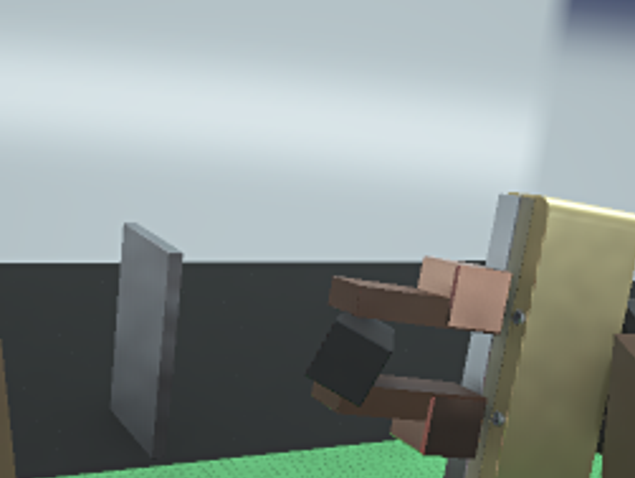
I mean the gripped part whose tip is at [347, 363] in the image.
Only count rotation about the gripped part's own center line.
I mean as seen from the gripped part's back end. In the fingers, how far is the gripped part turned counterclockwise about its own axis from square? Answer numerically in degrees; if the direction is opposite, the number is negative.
19.1
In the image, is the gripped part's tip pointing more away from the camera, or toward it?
Toward
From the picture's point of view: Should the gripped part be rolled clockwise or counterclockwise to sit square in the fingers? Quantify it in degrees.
Counterclockwise, 19.1°
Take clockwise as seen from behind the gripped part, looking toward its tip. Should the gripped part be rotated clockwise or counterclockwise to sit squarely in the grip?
Clockwise
